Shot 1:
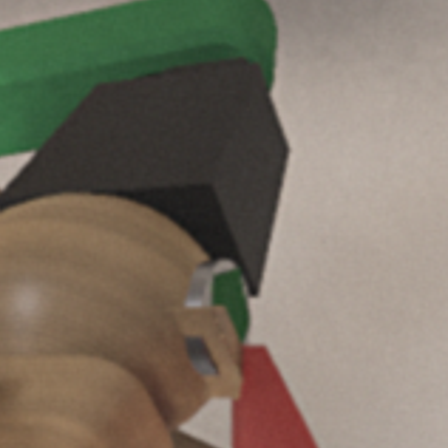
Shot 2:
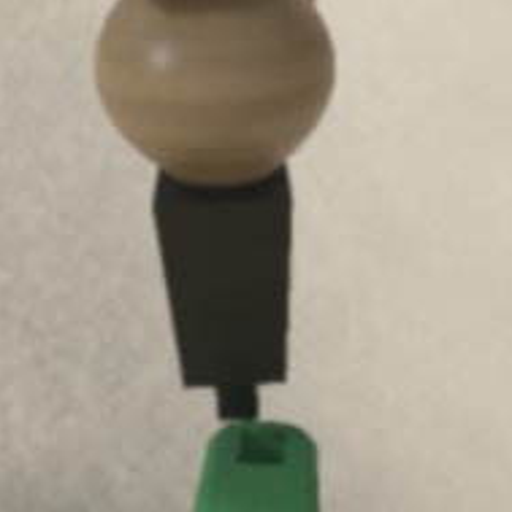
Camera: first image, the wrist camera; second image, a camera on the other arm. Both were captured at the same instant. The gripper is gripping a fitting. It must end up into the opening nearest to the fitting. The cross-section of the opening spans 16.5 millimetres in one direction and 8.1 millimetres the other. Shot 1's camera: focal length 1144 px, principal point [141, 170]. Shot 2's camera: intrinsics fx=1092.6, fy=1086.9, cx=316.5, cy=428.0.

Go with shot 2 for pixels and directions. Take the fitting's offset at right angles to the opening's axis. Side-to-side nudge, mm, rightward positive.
4 mm
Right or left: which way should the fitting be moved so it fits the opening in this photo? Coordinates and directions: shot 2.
right
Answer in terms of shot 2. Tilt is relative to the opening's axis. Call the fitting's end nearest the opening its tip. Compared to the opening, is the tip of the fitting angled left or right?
Right.
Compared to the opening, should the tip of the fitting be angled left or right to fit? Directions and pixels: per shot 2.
Left.
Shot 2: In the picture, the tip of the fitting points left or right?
right
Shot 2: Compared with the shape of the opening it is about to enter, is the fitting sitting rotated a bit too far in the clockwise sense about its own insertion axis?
No
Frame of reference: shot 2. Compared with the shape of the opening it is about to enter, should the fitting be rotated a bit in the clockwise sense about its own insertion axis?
Yes
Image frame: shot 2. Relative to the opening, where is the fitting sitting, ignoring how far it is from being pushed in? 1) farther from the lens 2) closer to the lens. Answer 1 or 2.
1
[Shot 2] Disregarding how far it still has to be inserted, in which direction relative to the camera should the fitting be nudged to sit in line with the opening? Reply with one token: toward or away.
toward
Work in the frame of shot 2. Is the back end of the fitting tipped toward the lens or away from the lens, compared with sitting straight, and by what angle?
Toward the lens, 11°
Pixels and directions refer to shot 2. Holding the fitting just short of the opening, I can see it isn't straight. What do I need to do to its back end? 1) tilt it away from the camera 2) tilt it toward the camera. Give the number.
1
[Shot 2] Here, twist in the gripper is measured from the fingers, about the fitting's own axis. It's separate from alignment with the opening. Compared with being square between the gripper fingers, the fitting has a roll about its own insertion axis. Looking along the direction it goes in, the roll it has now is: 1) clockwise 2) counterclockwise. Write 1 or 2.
2
